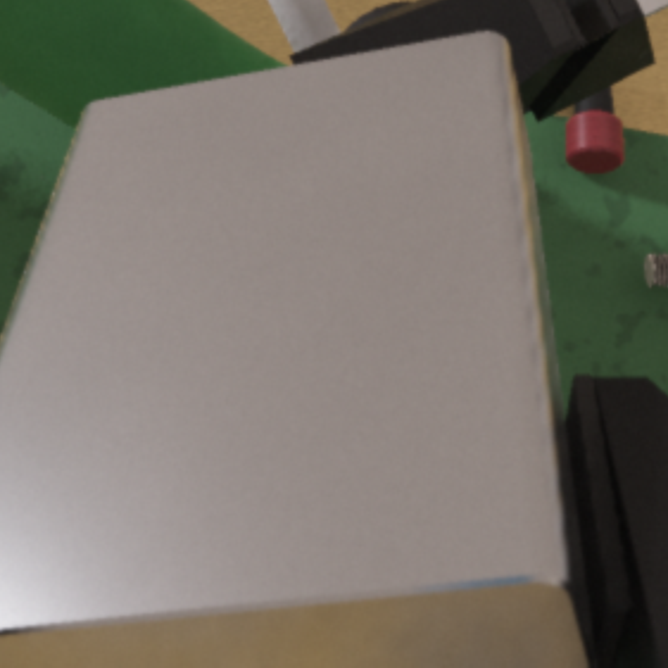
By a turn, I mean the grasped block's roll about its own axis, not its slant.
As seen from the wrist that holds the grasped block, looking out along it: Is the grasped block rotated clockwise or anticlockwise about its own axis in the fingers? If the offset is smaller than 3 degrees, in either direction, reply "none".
anticlockwise
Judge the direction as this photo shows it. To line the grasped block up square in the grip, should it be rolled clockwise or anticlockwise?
clockwise
